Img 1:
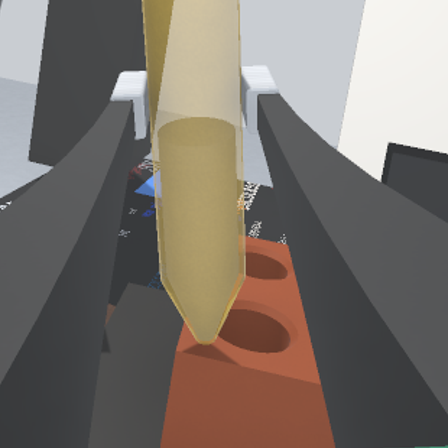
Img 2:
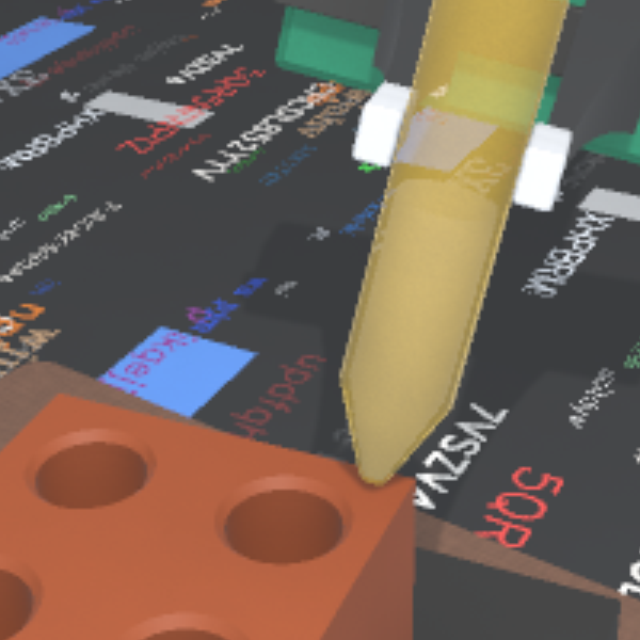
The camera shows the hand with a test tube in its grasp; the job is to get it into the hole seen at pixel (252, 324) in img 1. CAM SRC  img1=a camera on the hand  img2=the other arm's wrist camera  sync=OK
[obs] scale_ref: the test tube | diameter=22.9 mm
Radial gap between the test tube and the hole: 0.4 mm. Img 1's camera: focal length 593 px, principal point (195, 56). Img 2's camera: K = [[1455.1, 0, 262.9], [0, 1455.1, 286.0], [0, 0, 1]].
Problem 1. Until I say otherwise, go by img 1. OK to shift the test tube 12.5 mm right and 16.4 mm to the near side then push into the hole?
No. That move goes the wrong way. Swing the test tube's top 10° right and 11° to the far side, pivoting on its tip. Move the test tube 12.5 mm right and 16.4 mm to the far side. Then guide it straight in.
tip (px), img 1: (205, 337)
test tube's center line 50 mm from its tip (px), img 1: (198, 172)
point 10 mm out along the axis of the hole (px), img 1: (257, 293)
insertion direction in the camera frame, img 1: [-0.15, 0.98, 0.11]
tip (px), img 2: (373, 476)
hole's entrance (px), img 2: (283, 518)
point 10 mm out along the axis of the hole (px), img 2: (281, 477)
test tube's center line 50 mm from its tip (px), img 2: (432, 254)
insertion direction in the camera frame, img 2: [0.04, 0.87, 0.49]
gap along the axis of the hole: 2.4 mm
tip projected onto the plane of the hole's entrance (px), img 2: (373, 486)
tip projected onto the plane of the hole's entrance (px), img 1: (204, 345)

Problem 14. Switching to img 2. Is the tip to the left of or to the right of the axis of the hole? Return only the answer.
right

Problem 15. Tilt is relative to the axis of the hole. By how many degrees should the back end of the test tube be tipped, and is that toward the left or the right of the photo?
13°, toward the left.

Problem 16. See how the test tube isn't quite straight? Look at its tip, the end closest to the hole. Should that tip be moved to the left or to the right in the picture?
Right
